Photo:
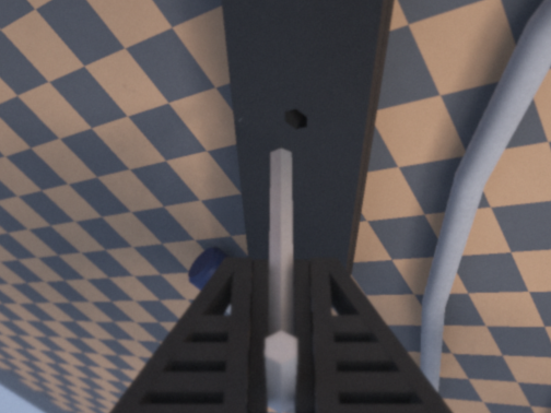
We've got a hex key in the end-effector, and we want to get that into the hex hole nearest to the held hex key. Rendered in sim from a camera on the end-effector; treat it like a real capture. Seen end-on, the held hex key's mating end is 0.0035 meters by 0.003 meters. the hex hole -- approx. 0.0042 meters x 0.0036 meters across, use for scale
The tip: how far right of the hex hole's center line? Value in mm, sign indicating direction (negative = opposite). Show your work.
Tip at [281, 155], hex hole at [296, 119]
Gap along the axis ≈ 7.8 mm
Pushed straight in, it lands at [299, 120]
Its miss has a component of 3.4 px right
Scale that way ≈ 6.58 px/mm
Offset = 3.4 / 6.58 = 0.5 mm
Answer: 0.5
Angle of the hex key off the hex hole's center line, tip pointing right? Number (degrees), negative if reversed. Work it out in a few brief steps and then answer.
Tip at [281, 155]
30 mm back along its center line: [281, 343]
If it were straight, that would be at [192, 327]
The difference has a component of 85.4 px right
At about 8.36 px/mm, that's 85.4 / 8.36 = 10.2 mm
Its back end leans asin(10.2 / 30) = 20° that way, so its tip points left
Answer: -20
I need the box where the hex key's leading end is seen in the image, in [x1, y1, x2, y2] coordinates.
[270, 147, 291, 163]
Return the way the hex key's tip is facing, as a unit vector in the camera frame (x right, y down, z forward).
[0.00, -0.84, 0.54]
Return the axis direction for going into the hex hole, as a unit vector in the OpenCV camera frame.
[0.35, -0.78, 0.52]
